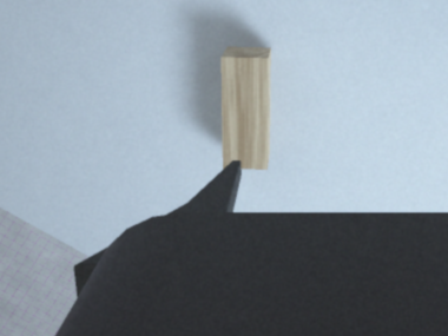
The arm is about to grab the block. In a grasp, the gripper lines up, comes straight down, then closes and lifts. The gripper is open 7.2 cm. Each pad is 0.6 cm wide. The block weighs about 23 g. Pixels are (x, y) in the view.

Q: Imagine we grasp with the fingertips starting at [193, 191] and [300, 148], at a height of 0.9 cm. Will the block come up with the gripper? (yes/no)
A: no
